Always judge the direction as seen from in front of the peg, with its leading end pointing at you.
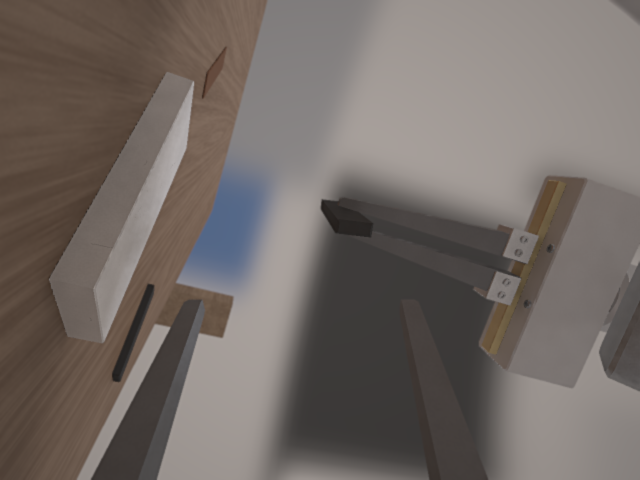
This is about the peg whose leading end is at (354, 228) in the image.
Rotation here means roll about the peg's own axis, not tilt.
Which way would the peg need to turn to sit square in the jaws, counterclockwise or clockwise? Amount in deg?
10 deg clockwise
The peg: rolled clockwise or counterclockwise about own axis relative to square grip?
counterclockwise
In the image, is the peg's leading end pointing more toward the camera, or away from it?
toward
